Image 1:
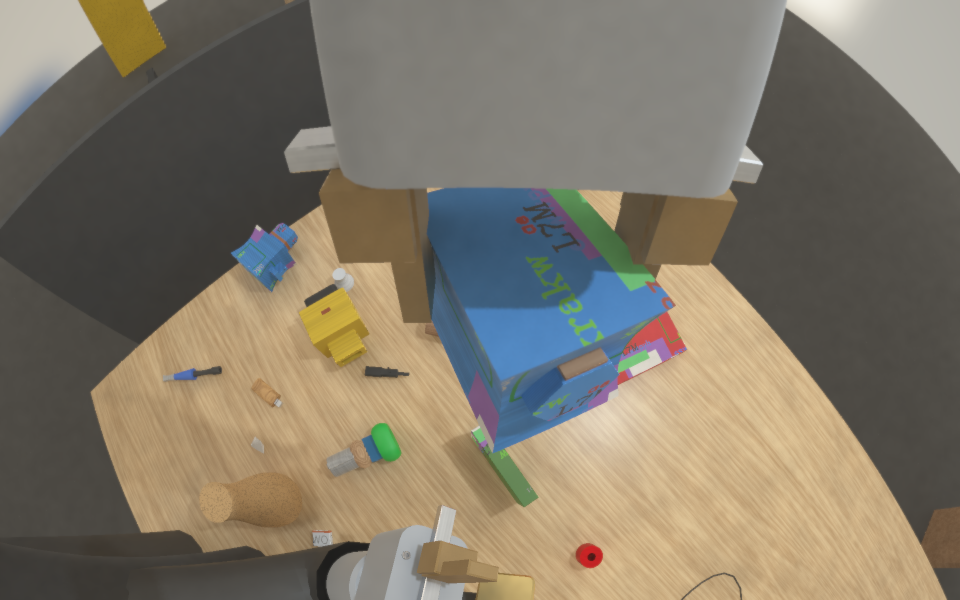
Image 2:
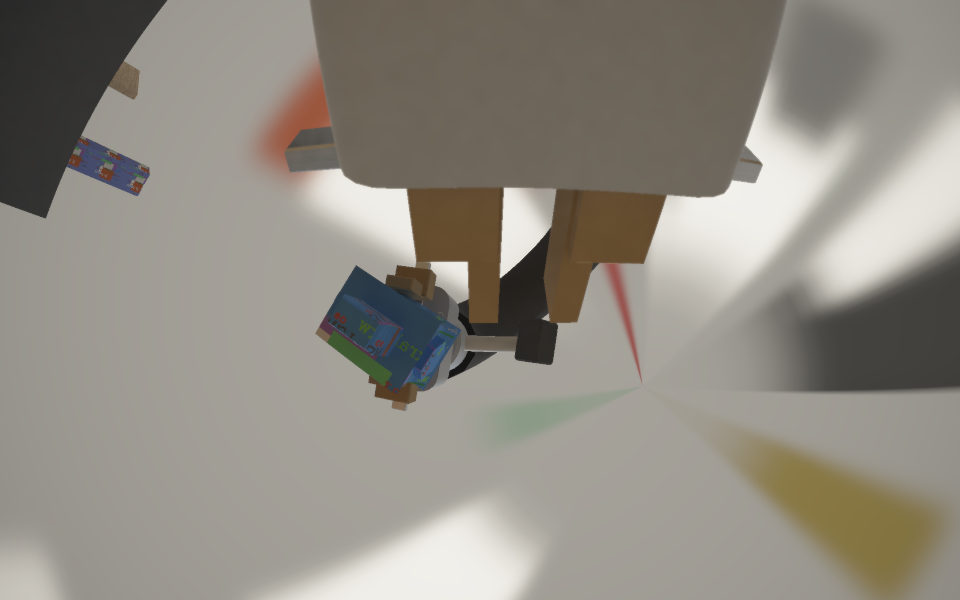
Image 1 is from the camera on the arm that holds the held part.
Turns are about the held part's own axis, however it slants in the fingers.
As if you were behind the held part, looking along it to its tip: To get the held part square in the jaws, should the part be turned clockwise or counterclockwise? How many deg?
Clockwise, 23°
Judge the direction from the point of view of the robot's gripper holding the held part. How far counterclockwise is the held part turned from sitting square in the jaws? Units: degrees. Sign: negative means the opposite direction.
23
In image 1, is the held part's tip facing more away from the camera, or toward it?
Away
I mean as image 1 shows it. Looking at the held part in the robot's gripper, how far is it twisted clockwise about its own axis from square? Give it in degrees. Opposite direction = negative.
-23
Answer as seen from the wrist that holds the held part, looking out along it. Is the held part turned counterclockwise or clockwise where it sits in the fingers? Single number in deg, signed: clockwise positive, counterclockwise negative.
-23
